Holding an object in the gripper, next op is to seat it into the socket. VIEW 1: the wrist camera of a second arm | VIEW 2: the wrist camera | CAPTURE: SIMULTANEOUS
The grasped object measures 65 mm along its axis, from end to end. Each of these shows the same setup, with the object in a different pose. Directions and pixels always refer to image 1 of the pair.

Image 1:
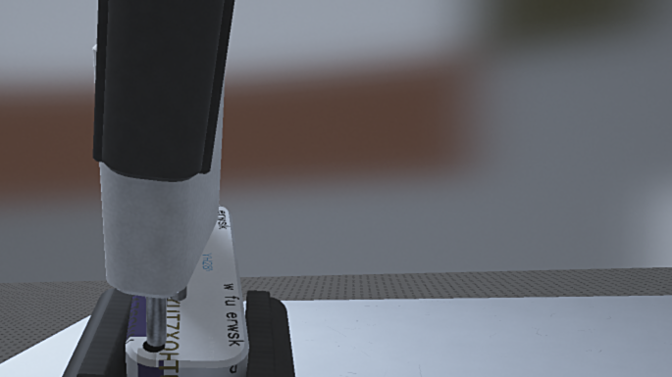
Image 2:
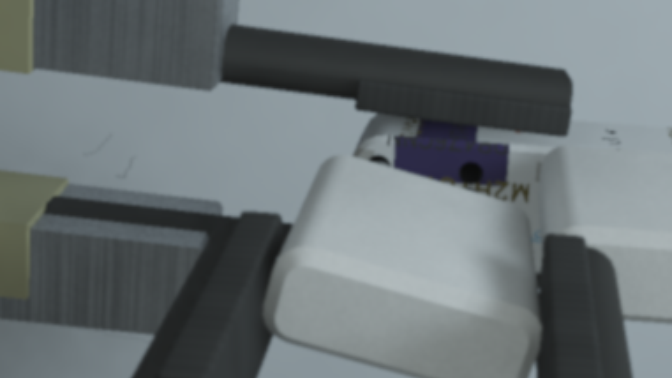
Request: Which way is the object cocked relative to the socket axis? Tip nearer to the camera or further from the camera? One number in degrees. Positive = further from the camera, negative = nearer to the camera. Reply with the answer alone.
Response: -1
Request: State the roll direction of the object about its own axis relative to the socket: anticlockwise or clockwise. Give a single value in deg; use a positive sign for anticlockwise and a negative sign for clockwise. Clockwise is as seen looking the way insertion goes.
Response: -13
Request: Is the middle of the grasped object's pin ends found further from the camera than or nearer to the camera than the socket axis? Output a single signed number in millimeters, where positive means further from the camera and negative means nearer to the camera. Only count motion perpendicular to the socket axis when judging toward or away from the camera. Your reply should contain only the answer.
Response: 0.0
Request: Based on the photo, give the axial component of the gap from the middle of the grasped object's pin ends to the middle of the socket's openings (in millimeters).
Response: 0.4

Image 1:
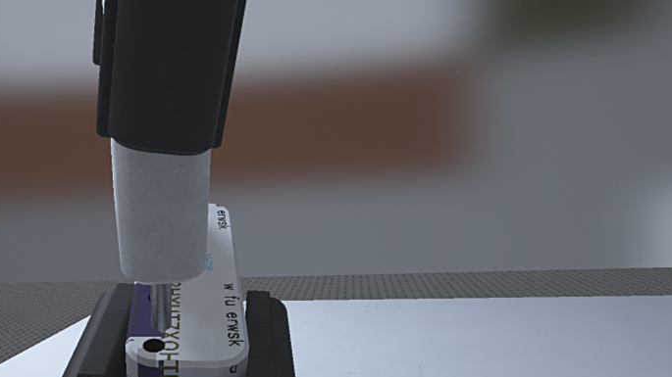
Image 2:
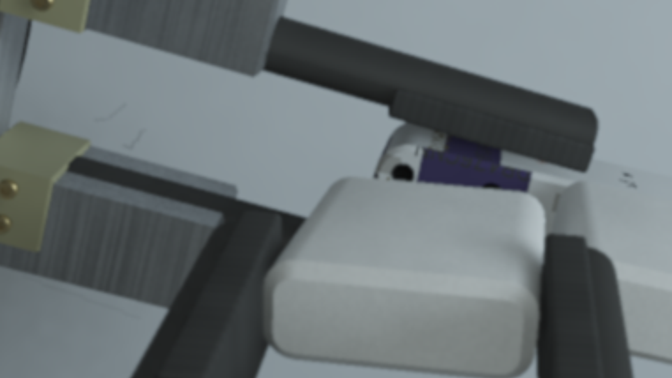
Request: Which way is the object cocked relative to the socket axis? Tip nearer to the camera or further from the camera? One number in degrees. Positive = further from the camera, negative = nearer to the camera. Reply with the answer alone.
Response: 2
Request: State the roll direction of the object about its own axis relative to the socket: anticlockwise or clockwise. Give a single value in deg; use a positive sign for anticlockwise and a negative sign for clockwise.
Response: 9
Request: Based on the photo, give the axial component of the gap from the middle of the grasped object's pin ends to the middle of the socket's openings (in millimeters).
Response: 5.6

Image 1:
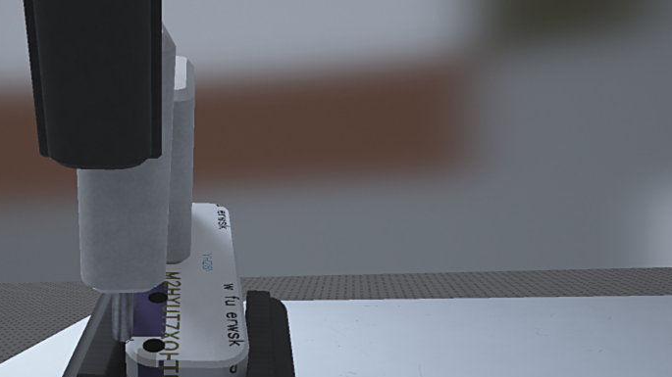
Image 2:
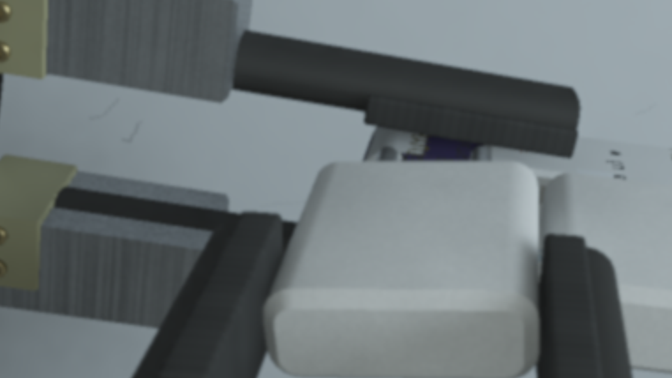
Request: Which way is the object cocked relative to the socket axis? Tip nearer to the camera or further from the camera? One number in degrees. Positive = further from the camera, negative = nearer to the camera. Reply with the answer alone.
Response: 0
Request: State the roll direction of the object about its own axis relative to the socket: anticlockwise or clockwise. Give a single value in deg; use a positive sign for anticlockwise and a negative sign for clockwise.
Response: 8
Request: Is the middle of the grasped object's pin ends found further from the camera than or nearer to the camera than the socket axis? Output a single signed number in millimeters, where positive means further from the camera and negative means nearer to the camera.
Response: 1.1
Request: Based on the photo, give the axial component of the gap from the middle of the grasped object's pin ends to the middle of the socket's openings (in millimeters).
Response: 1.9
